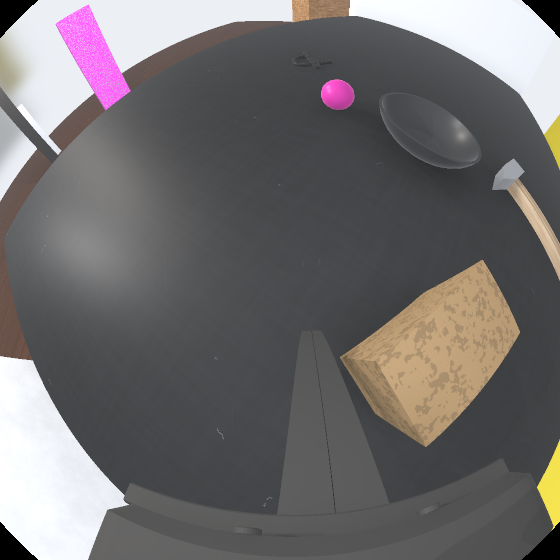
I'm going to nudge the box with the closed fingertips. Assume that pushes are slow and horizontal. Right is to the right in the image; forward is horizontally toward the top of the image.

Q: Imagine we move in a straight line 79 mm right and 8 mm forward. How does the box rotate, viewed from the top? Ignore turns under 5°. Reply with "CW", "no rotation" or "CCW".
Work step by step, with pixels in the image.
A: The push goes from [311, 334] to [441, 312].
In the image, it goes mostly right.
The center of mass is at [429, 349]. Projected to the push's height, it's at [416, 350].
The push's line passes above the center of mass.
Pushing right, above the center of mass, turns it clockwise.
Answer: CW

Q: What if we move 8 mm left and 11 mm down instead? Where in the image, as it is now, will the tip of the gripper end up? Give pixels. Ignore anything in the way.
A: [294, 336]

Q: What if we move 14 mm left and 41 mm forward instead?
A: [282, 258]
